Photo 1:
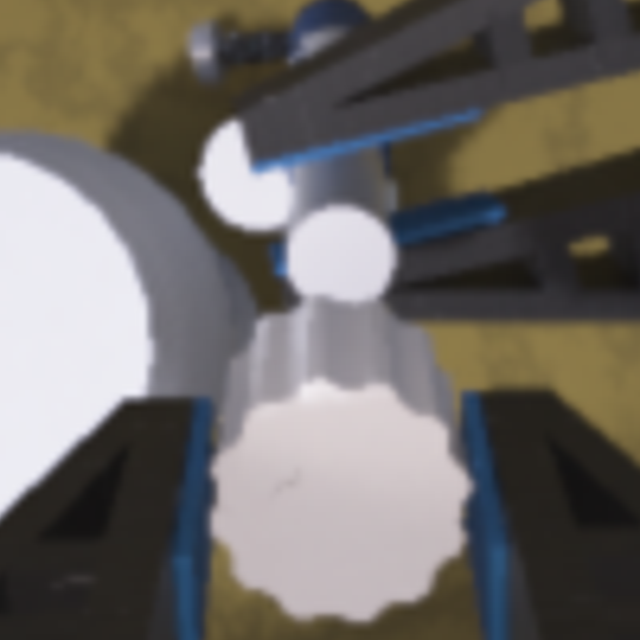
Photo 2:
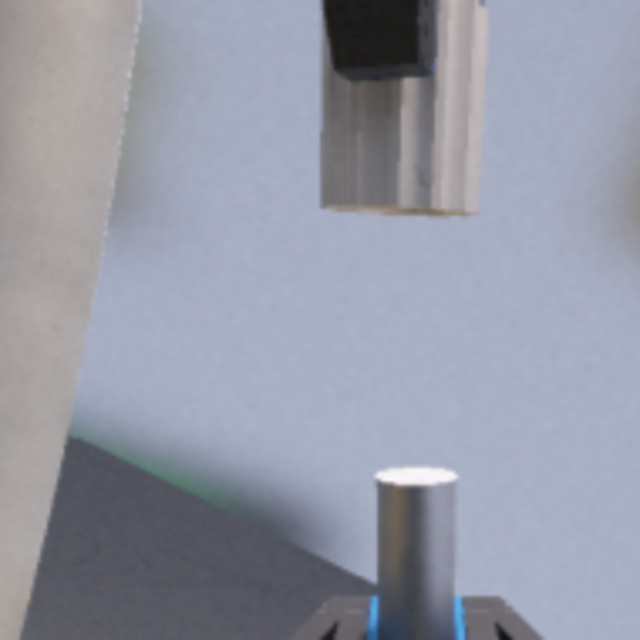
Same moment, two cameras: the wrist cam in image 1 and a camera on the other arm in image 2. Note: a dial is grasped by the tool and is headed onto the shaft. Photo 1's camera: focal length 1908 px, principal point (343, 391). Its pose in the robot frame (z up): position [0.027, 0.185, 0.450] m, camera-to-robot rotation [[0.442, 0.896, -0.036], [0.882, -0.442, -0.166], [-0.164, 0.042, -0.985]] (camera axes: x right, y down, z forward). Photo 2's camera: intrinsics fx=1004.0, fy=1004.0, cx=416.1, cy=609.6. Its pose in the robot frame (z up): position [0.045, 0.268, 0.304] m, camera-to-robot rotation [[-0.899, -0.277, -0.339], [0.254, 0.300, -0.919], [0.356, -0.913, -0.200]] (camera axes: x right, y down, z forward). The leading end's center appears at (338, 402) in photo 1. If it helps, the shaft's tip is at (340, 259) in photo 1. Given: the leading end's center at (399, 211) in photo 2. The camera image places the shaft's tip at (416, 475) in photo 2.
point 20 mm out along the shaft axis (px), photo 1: (342, 343)
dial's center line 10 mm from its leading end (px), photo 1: (338, 455)
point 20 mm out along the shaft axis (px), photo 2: (416, 281)
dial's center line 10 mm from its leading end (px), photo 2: (402, 101)
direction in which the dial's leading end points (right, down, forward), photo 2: [-0.04, 0.95, 0.32]
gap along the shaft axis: 26.7 mm
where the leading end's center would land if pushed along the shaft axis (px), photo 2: (400, 474)
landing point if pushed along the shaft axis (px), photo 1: (335, 281)
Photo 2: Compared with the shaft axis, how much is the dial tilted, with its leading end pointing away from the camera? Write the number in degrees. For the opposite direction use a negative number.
0
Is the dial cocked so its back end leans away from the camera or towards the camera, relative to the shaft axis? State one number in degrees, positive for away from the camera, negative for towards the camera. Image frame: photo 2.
0
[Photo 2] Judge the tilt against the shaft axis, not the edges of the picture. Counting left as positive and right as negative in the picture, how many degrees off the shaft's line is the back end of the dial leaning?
-2°
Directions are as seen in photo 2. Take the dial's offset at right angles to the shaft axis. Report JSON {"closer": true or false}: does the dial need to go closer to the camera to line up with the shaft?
{"closer": true}
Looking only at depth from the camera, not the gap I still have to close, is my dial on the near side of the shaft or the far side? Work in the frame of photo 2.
It's on the far side.
